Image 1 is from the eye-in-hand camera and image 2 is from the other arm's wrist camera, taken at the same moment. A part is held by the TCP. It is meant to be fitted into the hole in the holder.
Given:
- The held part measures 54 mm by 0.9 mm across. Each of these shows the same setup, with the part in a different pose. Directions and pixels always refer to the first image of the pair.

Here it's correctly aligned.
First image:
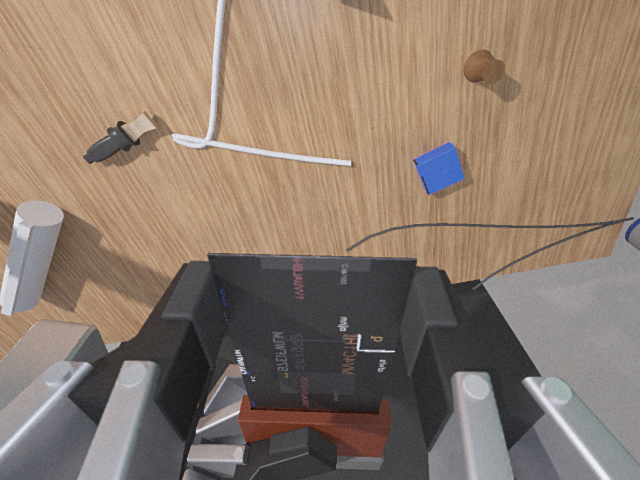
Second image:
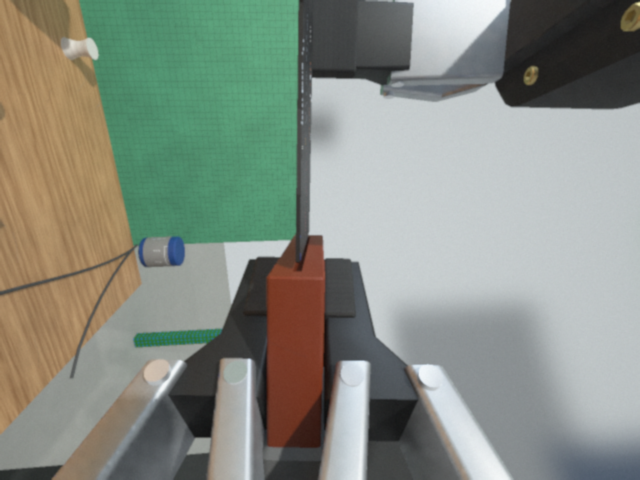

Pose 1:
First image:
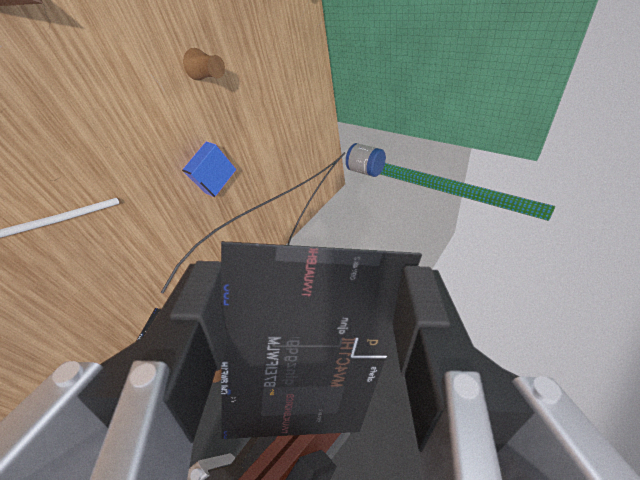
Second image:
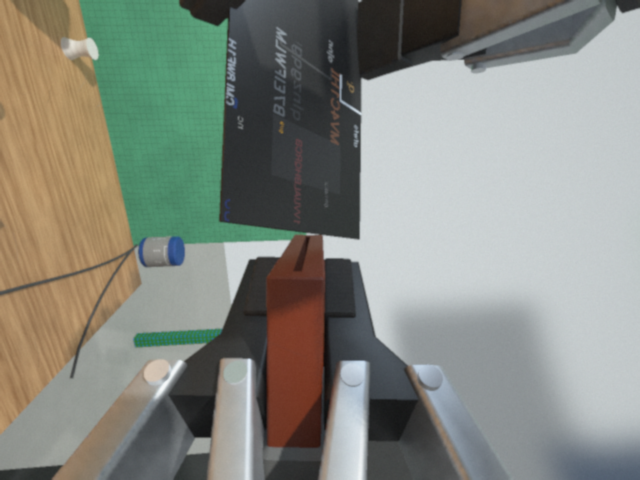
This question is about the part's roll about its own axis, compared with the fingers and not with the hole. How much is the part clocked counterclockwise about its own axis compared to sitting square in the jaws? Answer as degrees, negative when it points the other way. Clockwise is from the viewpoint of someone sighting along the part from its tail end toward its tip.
10

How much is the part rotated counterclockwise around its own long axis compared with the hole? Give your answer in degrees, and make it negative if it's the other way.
-41

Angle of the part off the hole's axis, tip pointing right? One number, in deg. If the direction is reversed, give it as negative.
-10

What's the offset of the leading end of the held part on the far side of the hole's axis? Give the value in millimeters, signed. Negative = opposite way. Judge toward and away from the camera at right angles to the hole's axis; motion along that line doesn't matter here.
-0.1

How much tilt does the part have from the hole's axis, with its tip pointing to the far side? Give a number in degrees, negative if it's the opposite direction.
-8

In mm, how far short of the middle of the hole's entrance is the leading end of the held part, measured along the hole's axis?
4.5 mm
